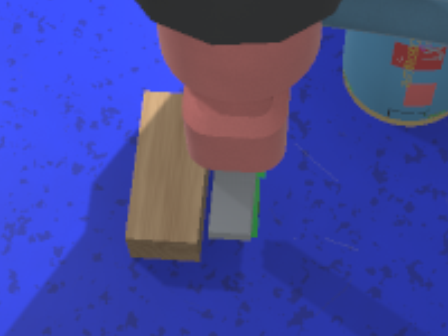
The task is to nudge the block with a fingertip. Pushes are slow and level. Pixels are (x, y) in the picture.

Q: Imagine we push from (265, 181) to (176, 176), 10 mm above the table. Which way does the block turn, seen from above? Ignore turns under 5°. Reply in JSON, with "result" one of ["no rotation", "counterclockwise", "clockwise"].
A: {"result": "no rotation"}
